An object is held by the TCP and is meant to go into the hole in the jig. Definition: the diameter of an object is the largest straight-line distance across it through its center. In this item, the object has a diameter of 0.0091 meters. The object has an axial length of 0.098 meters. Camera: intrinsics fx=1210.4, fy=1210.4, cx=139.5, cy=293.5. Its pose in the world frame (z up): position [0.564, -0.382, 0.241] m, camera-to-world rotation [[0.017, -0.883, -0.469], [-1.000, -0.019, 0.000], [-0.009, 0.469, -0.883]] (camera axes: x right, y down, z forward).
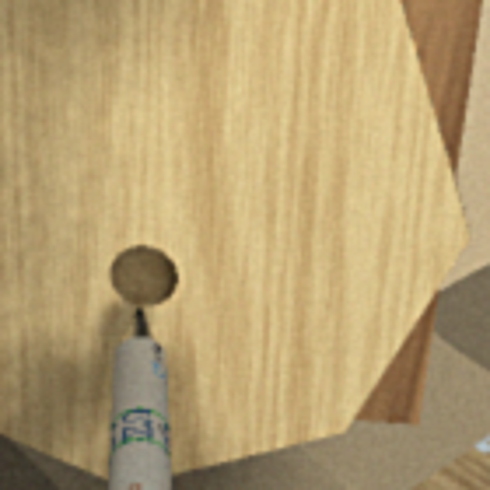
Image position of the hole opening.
(143, 276)

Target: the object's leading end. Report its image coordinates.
(139, 310)

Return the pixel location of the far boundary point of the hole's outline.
(136, 305)

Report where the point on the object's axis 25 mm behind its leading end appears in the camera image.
(139, 383)

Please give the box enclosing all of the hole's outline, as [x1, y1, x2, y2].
[110, 245, 177, 306]

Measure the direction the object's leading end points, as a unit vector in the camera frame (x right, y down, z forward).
[0.00, -0.46, 0.89]

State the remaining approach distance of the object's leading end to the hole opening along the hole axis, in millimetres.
6.7 mm

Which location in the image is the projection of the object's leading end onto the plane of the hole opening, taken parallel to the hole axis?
(144, 293)

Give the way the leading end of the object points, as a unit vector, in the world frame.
[-0.01, 0.01, -1.00]

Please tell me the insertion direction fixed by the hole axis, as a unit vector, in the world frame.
[0.00, -0.12, -0.99]

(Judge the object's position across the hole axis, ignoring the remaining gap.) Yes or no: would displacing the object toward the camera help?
Yes

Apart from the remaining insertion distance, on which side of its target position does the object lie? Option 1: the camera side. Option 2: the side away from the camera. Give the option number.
2

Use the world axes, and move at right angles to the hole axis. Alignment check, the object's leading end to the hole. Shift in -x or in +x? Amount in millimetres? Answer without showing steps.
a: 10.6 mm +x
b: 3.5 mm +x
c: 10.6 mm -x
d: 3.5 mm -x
b

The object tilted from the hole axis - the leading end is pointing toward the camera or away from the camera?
Away

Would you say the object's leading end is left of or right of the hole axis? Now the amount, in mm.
0.9 mm right
